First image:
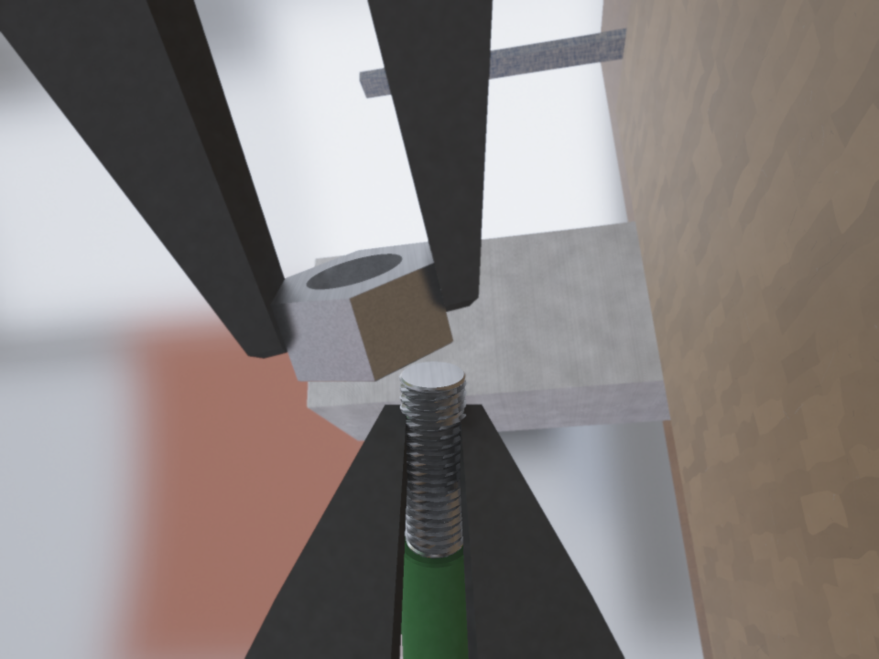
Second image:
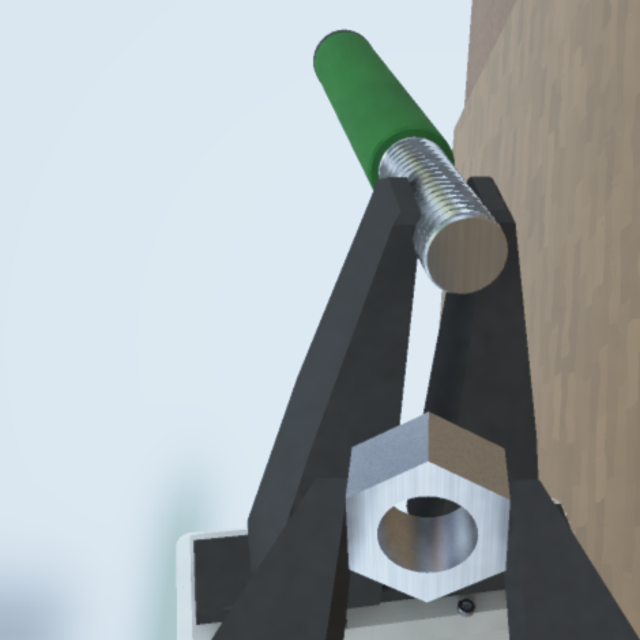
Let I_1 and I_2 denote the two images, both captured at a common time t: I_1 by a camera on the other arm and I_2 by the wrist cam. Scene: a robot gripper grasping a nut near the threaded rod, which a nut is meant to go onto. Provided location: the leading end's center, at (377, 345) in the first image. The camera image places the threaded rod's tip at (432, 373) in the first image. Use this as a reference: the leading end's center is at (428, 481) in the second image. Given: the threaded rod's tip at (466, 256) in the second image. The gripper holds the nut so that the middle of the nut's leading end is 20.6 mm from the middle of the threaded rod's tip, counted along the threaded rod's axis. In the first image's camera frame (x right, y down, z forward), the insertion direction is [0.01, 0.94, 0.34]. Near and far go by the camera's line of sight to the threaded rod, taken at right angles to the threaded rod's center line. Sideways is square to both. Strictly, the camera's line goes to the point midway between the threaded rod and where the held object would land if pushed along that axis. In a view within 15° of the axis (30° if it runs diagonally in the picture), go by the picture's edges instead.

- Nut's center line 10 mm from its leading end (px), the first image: (360, 291)
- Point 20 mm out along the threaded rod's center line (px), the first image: (431, 291)
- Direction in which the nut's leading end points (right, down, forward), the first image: [0.24, 0.91, 0.35]
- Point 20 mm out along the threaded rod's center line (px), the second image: (498, 307)
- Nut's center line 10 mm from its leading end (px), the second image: (427, 520)
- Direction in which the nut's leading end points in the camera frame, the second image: [0.00, -0.50, 0.86]
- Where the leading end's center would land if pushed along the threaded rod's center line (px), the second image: (404, 415)
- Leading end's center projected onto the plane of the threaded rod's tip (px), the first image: (382, 450)

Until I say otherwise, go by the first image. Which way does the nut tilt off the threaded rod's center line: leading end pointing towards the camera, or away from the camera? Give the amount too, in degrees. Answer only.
Away, 1°

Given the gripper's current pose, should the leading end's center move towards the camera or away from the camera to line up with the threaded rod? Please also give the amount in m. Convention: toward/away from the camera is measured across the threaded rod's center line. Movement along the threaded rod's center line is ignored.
Away, 0.0325 m

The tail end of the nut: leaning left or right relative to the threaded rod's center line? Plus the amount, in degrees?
Left, 13°

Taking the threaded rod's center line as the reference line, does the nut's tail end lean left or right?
Left
